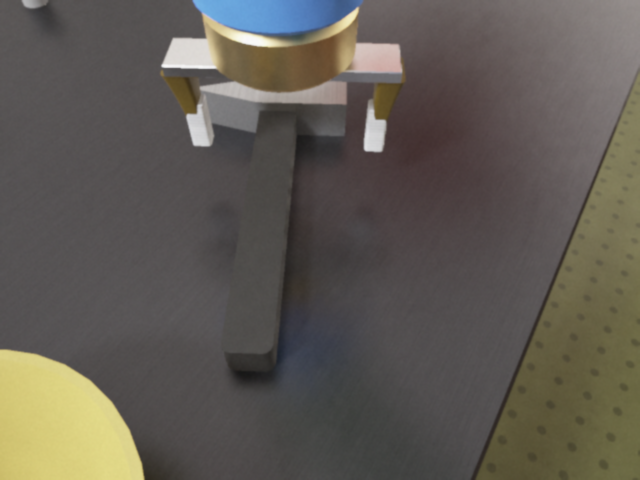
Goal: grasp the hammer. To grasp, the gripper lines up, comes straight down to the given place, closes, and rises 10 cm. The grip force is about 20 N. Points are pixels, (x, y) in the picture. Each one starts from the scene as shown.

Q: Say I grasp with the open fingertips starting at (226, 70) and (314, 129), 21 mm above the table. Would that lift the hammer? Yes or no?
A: Yes

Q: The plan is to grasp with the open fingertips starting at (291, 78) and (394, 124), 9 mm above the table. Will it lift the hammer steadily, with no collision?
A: No.

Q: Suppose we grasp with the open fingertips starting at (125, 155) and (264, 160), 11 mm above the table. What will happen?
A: A finger hits the hammer on the way in.

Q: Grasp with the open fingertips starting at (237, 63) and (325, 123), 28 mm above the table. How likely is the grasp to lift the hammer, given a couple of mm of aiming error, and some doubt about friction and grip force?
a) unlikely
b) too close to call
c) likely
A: a

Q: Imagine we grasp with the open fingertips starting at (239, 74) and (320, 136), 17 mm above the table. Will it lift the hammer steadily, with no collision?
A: Yes
